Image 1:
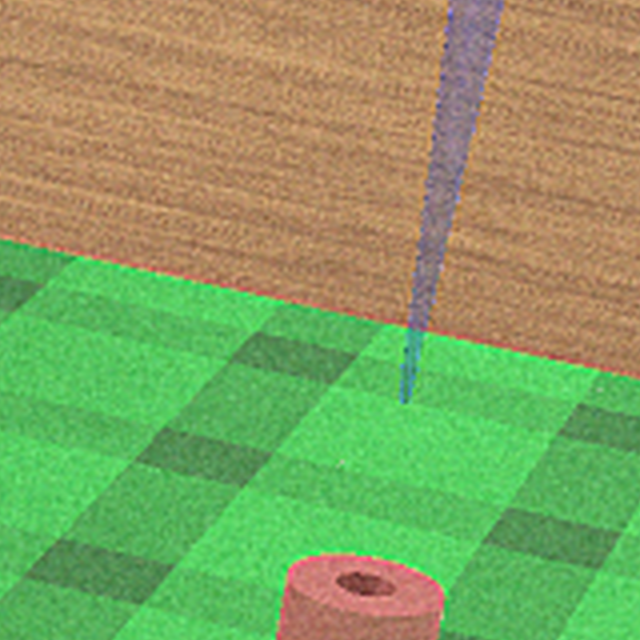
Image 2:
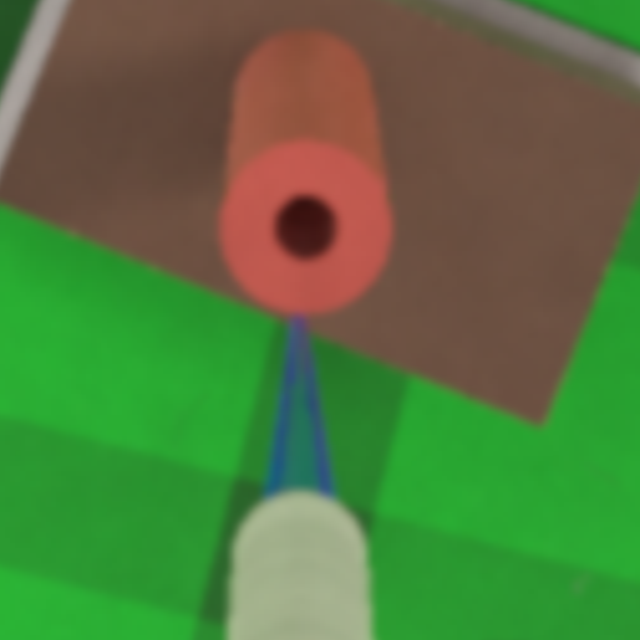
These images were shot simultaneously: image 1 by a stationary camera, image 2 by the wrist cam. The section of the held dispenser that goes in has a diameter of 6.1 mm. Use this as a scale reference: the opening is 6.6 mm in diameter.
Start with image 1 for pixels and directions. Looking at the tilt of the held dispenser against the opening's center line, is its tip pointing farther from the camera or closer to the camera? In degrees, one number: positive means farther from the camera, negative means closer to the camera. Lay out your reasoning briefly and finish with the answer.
Tip at (403, 401)
30 mm back along its center line: (453, 128)
If it were straight, that would be at (453, 128)
The difference has a component of 0.0 px closer to the camera
At about 2.62 px/mm, that's 0.0 / 2.62 = 0.0 mm
Its rear end leans asin(0.0 / 30) = 0° that way
Final answer: 0
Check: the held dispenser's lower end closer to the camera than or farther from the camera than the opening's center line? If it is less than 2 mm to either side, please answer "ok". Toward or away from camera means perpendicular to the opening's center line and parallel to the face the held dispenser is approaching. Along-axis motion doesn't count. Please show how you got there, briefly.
Image 1: tip at (403, 401), opening at (366, 584)
Image 2: tip at (299, 320), opening at (305, 227)
Let g be the gap along the axis, d the offset away from image 1's camera, and s the offset to the right in image 1
s ≈ 0.5 mm
In image 1 it looks 19.8 mm out along the axis: 0.93 g + 0.36 d = 19.8
In image 2 it looks 8.1 mm out along the axis: 0.27 g + 0.96 d - 0.09 s = 8.1
Solving: g = 20.2 mm, d = 2.8 mm
Final answer: Farther
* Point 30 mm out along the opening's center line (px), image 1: (414, 321)
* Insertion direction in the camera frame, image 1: [-0.10, 0.89, 0.44]
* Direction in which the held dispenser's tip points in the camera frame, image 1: [-0.10, 0.89, 0.44]
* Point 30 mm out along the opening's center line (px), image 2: (307, 323)
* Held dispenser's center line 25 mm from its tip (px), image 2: (299, 419)
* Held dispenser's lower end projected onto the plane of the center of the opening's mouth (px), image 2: (298, 256)
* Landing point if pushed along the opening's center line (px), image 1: (372, 575)
